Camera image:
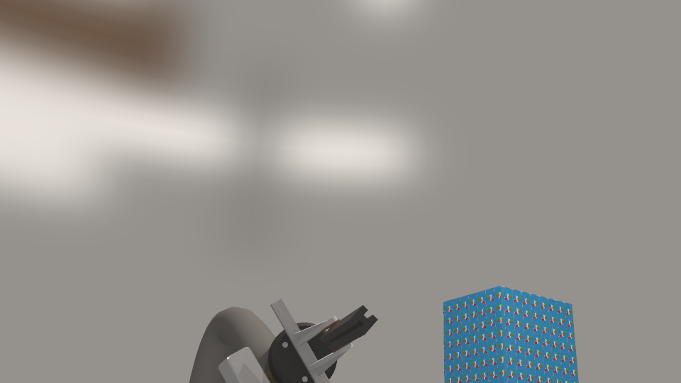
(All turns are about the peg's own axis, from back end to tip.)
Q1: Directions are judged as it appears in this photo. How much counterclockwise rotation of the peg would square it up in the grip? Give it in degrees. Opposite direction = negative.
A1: -16
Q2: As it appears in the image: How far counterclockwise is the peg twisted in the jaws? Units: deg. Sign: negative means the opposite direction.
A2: 16
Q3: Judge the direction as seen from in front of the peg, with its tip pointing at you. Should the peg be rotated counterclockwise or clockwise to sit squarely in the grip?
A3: Clockwise
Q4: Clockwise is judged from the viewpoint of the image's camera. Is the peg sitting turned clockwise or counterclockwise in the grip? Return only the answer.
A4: Counterclockwise
